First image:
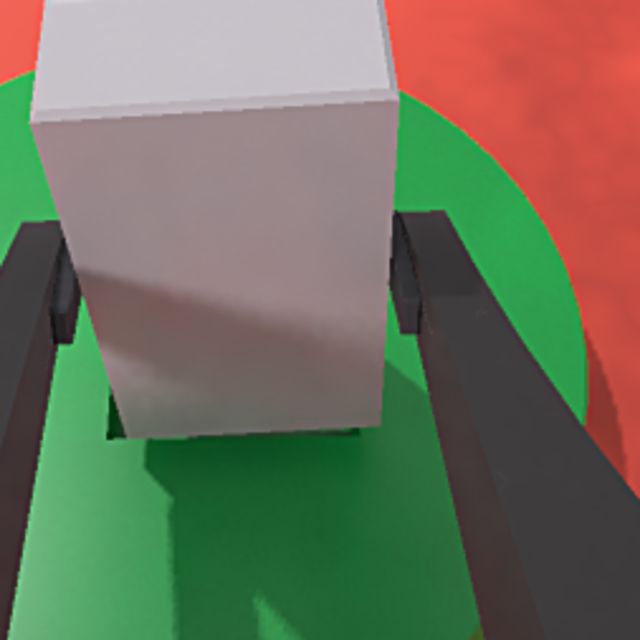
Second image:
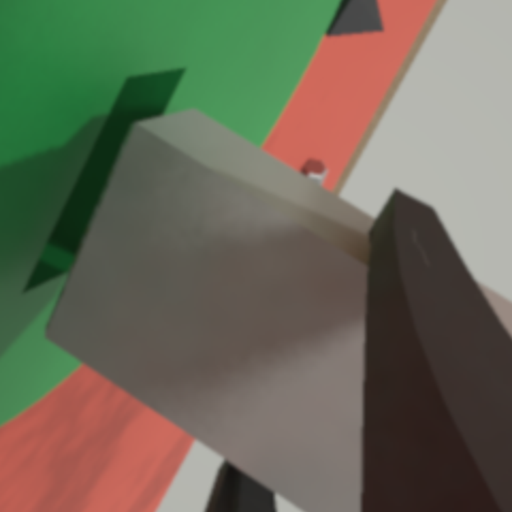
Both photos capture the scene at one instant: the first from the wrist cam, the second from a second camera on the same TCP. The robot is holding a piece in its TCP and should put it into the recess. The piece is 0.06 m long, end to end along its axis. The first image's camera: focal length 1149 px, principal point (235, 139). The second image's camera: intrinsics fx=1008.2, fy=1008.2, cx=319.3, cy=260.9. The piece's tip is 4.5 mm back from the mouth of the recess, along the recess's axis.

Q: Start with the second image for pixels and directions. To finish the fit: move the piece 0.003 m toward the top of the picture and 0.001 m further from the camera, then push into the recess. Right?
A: No. Swing the piece's back end 2 degrees toward the bottom of the picture and 2 degrees further from the camera, pivoting on its tip. Then make that move, and slide it straight in.
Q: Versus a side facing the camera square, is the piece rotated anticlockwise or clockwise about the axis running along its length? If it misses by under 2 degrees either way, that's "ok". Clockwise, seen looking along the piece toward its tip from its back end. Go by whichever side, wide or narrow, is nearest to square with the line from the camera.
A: Anticlockwise
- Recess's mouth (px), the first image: (232, 380)
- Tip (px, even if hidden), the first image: (251, 380)
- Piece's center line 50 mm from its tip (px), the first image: (220, 116)
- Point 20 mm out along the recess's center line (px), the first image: (229, 294)
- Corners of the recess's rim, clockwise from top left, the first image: (114, 328), (350, 325), (360, 435), (106, 439)
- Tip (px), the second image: (115, 218)
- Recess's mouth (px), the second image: (105, 179)
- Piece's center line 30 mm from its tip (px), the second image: (315, 346)
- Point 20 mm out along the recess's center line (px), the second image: (231, 267)
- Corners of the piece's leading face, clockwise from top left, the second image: (131, 124), (185, 111), (102, 297), (45, 328)
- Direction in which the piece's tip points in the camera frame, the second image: [-0.84, -0.52, 0.16]
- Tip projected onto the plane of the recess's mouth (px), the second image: (87, 198)
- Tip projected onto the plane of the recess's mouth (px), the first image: (251, 398)
